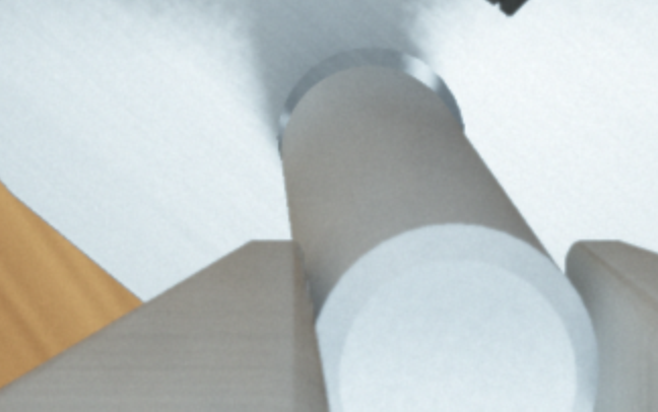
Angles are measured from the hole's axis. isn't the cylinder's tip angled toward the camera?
no
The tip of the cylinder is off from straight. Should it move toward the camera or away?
toward
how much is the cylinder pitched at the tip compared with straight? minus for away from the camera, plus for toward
-6°
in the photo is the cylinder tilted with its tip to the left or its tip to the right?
left
